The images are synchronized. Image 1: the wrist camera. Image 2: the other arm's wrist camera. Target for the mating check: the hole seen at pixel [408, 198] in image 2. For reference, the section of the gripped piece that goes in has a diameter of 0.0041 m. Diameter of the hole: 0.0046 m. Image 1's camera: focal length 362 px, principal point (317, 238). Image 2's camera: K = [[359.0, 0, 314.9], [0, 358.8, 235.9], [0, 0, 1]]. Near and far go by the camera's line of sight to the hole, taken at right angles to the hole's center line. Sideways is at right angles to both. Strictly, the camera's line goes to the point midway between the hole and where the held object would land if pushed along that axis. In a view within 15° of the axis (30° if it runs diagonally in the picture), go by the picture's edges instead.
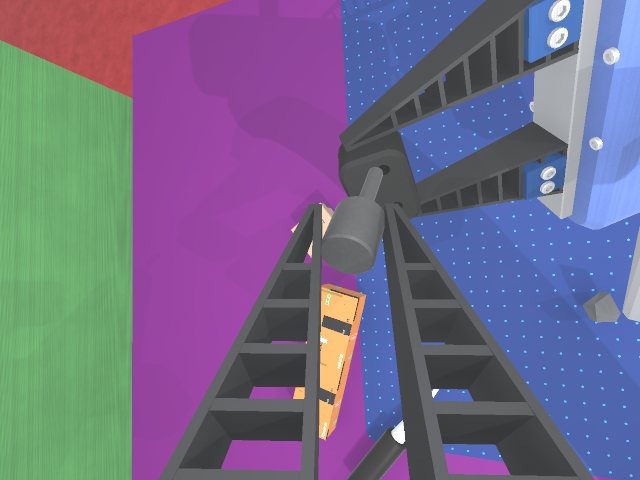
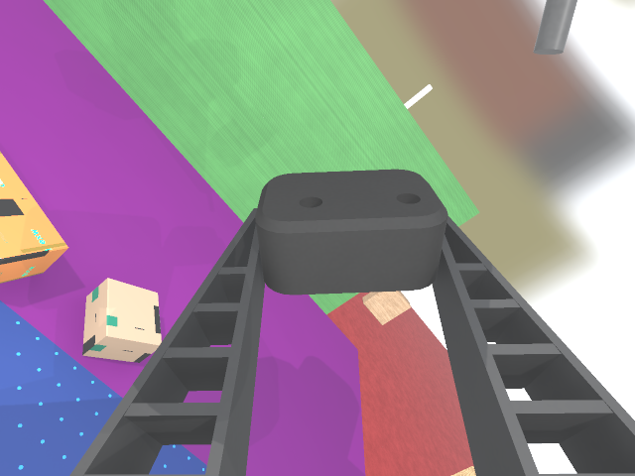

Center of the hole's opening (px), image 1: (383, 170)
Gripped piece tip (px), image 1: (375, 172)
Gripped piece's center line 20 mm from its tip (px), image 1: (359, 220)
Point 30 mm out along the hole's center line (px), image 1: (393, 230)
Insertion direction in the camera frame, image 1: [0.02, -0.74, 0.67]
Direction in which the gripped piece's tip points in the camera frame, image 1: [0.31, -0.69, 0.66]
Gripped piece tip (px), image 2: (548, 52)
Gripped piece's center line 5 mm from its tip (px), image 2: (557, 15)
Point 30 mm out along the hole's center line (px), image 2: (429, 18)
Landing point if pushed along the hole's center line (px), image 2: (507, 196)
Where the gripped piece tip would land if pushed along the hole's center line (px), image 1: (369, 125)
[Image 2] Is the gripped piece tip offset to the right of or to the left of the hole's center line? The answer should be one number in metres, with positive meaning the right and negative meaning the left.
0.0176
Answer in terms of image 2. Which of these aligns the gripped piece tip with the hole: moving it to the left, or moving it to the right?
Left
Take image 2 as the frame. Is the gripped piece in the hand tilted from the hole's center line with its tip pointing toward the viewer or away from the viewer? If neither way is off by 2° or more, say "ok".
Toward
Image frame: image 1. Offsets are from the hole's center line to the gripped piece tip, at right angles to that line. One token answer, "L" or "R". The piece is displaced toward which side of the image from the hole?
L
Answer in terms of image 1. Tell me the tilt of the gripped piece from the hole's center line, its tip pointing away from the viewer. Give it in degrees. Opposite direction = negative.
5
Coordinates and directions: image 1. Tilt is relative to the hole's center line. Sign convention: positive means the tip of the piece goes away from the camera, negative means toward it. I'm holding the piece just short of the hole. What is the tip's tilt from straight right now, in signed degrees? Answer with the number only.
5
